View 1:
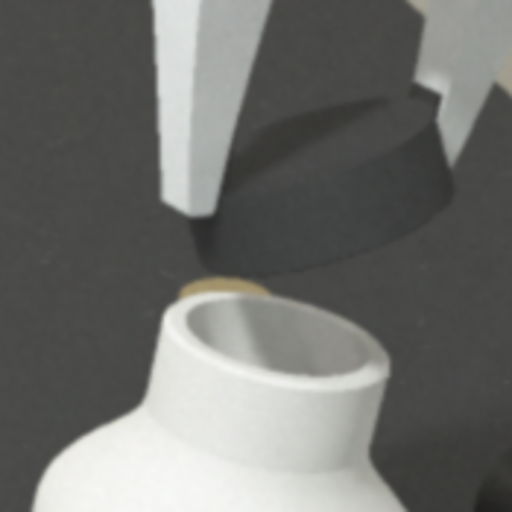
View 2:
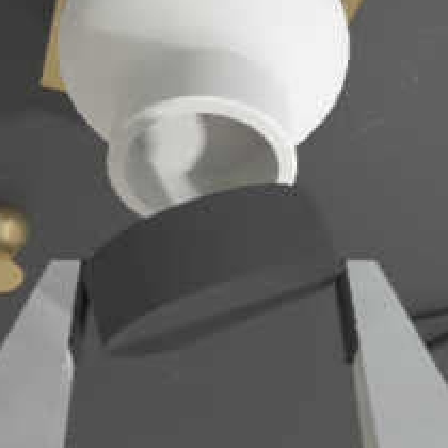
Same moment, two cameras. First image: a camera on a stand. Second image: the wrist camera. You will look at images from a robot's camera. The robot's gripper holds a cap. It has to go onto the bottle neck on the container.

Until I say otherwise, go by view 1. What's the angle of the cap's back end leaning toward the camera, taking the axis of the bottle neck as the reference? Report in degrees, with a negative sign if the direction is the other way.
0
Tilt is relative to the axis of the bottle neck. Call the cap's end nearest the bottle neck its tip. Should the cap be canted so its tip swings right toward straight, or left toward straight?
Left
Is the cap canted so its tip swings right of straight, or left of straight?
Right
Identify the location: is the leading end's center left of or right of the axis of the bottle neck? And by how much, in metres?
right, 0.004 m
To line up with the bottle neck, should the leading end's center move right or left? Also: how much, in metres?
left, 0.004 m
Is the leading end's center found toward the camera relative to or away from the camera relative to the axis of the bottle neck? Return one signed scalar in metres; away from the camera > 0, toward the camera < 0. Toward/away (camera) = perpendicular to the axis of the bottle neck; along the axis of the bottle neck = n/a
-0.004
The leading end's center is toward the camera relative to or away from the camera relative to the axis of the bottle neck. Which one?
toward
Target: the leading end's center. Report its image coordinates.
(326, 224)
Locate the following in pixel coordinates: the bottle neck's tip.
(277, 336)
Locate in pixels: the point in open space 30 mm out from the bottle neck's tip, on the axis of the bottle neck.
(317, 169)
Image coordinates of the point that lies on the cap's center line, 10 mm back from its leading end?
(310, 167)
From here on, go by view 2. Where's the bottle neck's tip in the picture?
(201, 173)
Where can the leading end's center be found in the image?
(201, 241)
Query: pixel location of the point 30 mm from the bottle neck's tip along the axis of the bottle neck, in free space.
(199, 292)
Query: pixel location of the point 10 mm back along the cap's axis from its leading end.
(219, 293)
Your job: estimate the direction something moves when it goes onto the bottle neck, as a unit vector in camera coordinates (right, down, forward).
[0.00, -0.74, 0.67]
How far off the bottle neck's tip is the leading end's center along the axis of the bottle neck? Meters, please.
0.022 m
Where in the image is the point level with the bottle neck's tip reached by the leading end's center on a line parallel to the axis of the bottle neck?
(202, 155)
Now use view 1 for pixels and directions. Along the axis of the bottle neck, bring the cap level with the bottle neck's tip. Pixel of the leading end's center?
(296, 348)
